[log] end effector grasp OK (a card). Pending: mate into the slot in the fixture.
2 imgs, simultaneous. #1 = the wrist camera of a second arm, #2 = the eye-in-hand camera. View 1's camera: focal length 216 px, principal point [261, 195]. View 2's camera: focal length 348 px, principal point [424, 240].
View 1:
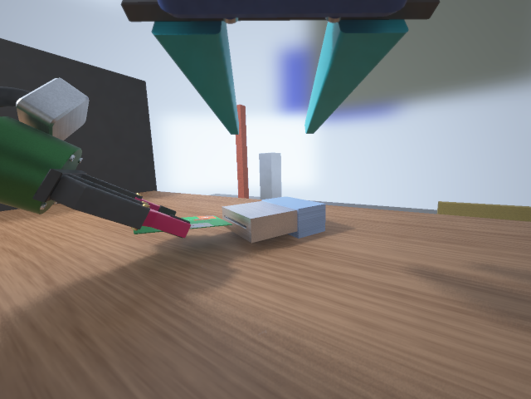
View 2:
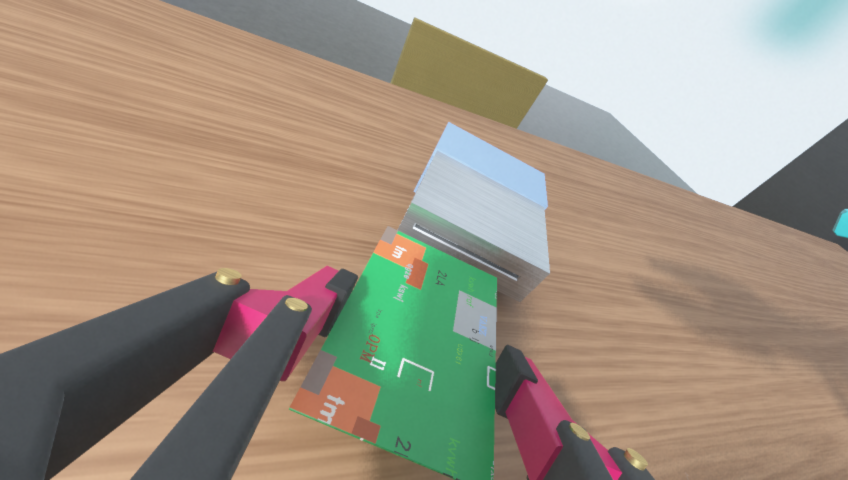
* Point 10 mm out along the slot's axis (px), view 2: [464, 266]
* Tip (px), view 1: [222, 219]
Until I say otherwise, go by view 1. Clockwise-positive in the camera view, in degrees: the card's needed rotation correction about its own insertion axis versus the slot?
2°
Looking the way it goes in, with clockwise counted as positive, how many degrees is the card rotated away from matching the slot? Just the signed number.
-2
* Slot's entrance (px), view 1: [234, 221]
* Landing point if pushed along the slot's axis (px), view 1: [229, 218]
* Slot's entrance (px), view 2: [467, 252]
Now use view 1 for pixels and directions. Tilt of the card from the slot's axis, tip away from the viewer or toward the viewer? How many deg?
Away, 2°
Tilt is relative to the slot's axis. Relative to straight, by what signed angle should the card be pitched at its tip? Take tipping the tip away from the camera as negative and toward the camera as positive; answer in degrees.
+2°
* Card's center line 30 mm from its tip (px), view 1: [195, 221]
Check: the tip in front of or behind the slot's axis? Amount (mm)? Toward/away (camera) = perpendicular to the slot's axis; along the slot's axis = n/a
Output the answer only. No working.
Behind, 11 mm
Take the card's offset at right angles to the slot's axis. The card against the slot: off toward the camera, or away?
away
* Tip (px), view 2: [442, 252]
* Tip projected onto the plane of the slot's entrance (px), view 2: [446, 240]
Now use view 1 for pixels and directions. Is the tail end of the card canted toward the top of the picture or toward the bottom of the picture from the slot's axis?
Up
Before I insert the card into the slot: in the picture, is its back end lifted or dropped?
Lifted
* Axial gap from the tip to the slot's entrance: 9 mm
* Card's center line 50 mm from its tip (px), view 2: [421, 338]
